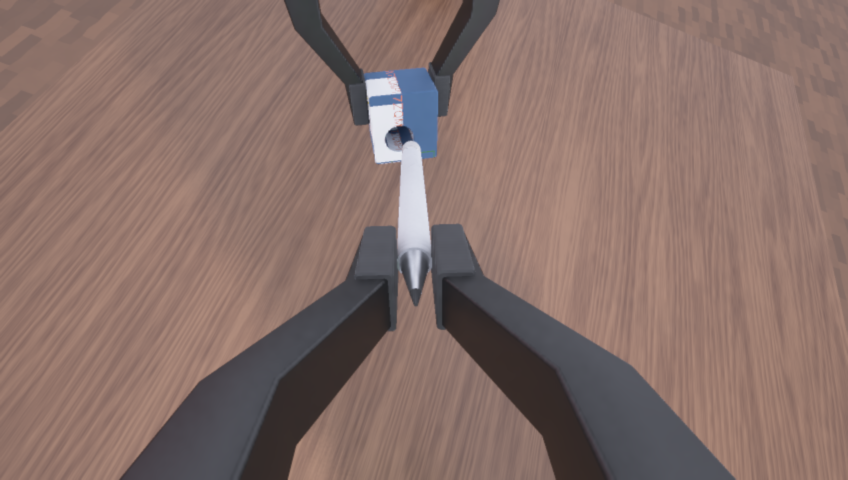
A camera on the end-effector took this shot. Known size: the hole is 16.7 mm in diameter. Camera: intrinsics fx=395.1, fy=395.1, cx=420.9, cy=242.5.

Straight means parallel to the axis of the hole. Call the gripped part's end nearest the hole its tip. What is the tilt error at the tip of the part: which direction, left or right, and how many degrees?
Right, 5°
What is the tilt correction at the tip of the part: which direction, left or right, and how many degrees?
Left, 5°
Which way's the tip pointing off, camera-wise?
Away from the camera.
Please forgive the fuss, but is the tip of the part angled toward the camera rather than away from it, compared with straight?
No
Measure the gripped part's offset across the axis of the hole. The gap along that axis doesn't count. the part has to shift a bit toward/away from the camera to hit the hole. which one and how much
toward, 2 mm
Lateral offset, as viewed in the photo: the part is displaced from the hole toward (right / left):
Right
